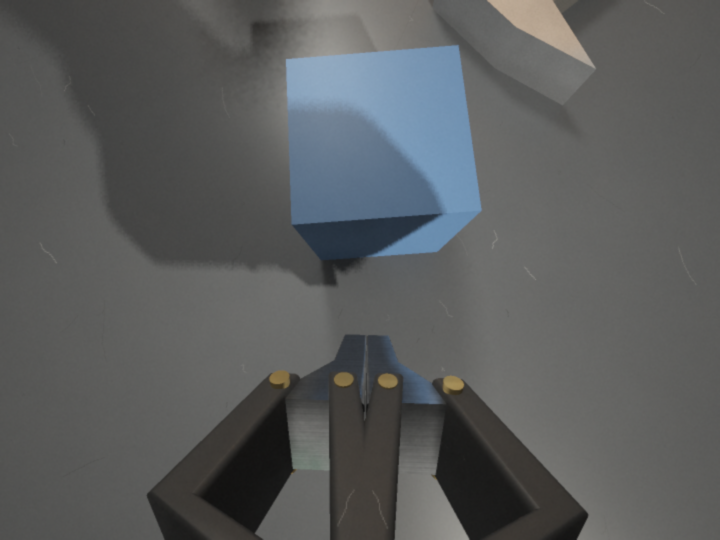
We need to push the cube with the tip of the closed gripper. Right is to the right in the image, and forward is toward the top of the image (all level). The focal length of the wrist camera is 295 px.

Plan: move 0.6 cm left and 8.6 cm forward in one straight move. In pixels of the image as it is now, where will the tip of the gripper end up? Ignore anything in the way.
(347, 122)

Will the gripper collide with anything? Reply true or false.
true
